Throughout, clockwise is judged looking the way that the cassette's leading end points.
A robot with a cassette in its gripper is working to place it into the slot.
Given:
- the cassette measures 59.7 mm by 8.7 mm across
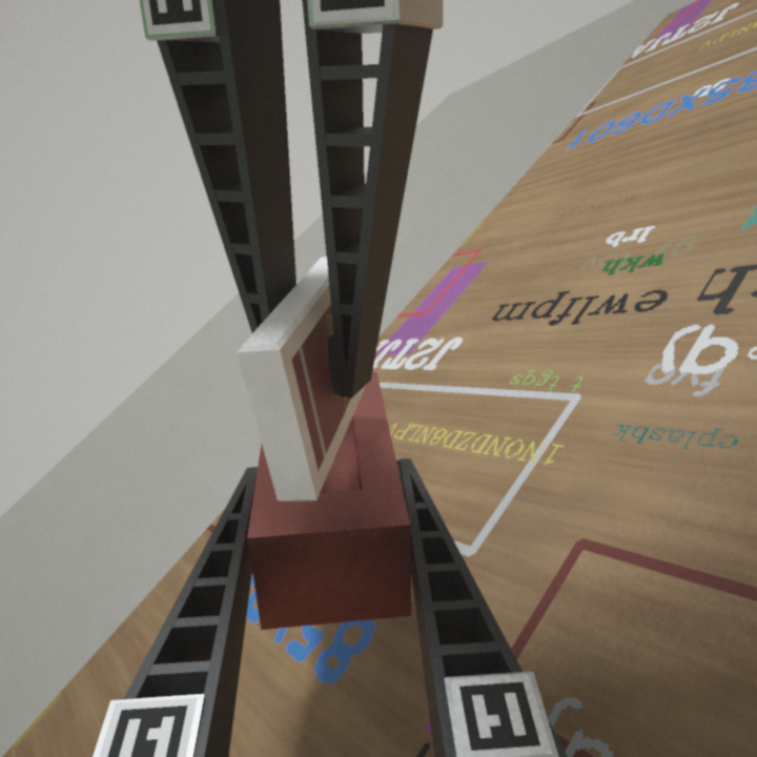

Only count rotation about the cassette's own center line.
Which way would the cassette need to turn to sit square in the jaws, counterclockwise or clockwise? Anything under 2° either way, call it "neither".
clockwise
